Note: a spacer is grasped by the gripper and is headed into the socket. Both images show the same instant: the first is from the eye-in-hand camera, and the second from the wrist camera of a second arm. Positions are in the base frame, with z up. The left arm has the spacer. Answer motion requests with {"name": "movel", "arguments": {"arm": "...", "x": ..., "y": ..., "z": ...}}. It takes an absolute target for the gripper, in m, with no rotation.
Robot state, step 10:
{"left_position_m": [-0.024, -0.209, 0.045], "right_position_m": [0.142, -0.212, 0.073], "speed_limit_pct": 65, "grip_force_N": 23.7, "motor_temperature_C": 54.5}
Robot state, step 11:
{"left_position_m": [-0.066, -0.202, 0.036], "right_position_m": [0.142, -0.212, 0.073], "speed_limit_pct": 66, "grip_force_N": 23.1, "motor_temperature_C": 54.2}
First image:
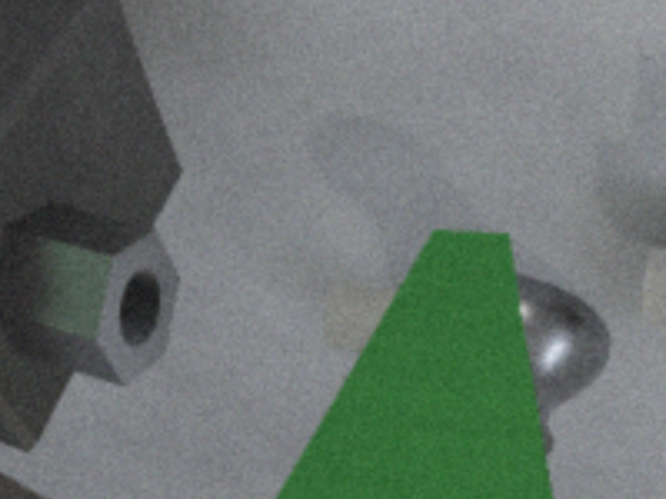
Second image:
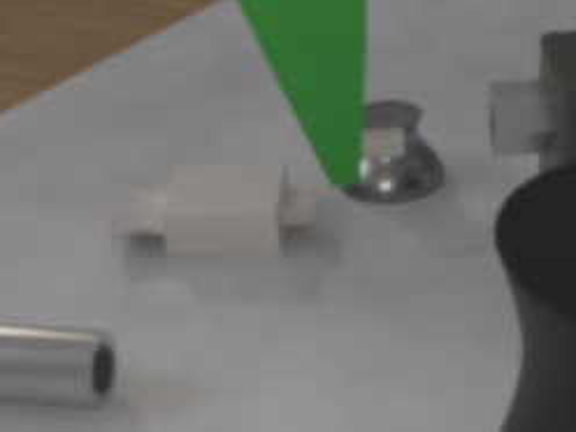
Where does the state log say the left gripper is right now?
[-0.066, -0.202, 0.036]
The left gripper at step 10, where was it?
[-0.024, -0.209, 0.045]
